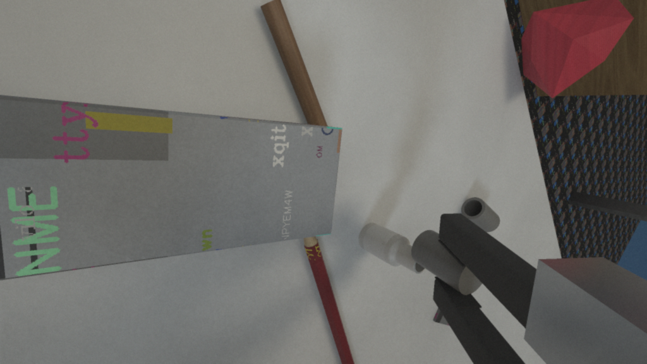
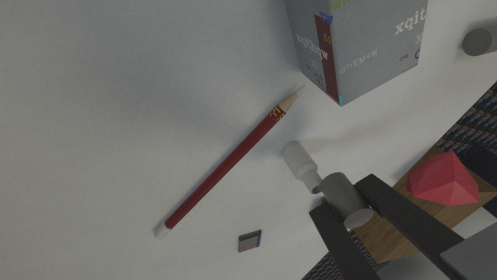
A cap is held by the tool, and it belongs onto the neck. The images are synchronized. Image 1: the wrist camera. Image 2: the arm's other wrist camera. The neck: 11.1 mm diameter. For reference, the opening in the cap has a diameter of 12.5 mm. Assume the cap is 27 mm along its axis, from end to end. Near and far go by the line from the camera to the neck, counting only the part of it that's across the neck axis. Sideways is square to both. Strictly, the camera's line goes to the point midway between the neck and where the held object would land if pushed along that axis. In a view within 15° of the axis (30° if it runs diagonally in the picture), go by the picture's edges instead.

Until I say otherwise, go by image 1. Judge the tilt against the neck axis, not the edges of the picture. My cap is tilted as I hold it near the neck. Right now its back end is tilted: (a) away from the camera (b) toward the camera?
b
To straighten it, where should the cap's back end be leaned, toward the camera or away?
It should be leaned away from the camera.
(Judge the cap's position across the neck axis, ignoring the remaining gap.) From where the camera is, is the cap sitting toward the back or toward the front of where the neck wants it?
front
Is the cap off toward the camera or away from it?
toward
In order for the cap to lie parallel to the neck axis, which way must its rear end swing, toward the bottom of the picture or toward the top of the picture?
up
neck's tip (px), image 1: (421, 263)
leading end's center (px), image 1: (424, 246)
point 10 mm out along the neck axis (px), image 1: (439, 272)
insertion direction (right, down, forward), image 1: [-0.55, -0.21, 0.81]
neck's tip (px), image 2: (318, 189)
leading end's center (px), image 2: (332, 182)
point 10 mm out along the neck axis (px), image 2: (327, 202)
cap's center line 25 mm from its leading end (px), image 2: (356, 216)
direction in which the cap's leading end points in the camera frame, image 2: [-0.23, -0.59, 0.77]
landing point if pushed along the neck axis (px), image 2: (331, 180)
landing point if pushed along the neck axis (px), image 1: (422, 245)
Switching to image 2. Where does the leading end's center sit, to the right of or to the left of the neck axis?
right
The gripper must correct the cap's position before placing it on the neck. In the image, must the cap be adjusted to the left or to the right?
To the left
